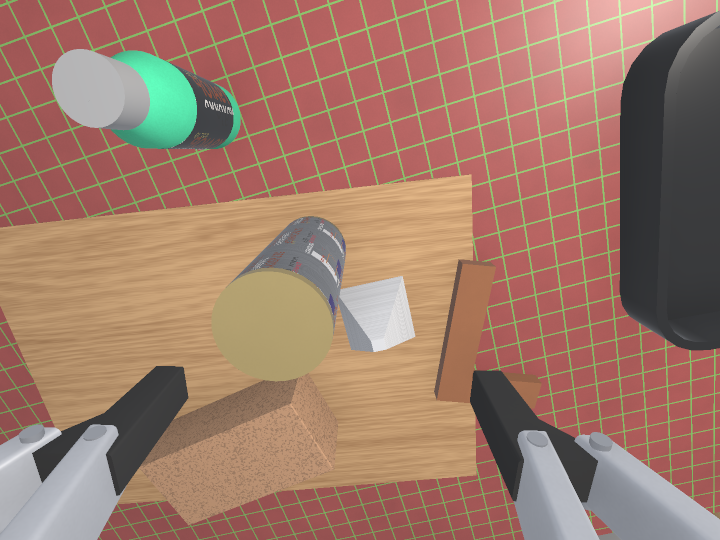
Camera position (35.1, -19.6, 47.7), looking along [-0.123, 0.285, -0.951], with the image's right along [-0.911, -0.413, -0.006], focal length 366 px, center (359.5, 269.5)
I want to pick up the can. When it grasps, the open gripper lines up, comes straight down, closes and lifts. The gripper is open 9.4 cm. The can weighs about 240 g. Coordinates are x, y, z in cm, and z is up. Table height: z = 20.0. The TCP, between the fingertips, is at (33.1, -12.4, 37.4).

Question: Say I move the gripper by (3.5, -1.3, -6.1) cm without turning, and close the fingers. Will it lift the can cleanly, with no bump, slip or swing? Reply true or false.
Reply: false

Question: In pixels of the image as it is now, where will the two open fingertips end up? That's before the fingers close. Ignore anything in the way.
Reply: (180, 254) and (382, 257)

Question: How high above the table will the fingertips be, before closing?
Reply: 11.3 cm
